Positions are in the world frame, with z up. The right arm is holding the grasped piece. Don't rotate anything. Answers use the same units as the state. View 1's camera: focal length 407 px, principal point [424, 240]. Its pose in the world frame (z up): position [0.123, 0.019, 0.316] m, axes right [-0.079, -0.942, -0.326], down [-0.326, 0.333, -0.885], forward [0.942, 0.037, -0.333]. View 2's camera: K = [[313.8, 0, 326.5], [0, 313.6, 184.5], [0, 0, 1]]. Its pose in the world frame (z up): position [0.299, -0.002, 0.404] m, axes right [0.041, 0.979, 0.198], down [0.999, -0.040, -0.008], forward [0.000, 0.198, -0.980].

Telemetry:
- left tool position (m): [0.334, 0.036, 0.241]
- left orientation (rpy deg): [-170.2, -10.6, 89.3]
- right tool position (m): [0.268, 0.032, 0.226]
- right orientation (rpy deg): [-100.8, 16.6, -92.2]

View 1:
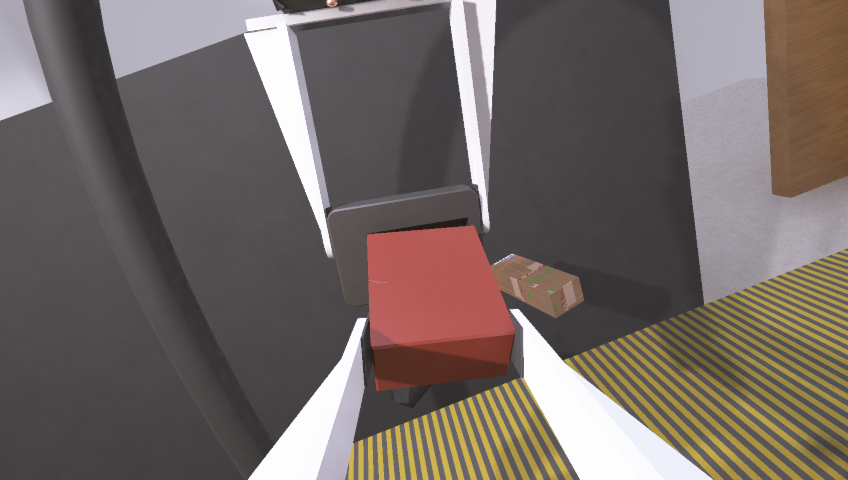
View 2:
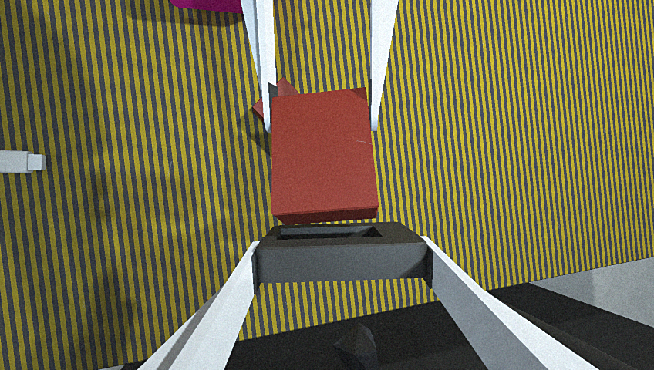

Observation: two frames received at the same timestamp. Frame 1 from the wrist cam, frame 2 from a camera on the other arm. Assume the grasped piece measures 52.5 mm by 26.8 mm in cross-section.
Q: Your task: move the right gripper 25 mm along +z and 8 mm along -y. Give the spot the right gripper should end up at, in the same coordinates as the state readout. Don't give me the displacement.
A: [0.268, 0.024, 0.251]
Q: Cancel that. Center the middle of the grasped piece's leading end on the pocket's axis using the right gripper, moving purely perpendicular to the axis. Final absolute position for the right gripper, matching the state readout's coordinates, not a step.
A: [0.268, 0.033, 0.223]
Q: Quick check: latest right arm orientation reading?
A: [-100.8, 16.6, -92.2]
